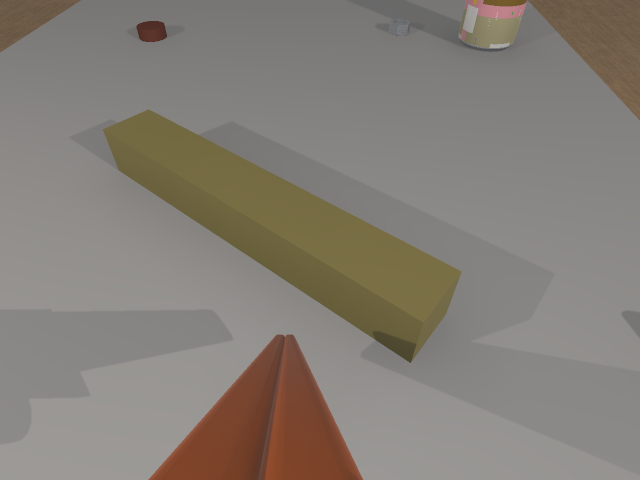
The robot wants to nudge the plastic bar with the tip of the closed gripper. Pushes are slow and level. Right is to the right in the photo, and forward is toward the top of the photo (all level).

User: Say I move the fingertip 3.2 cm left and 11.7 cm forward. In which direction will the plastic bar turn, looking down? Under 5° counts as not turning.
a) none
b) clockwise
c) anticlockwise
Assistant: a
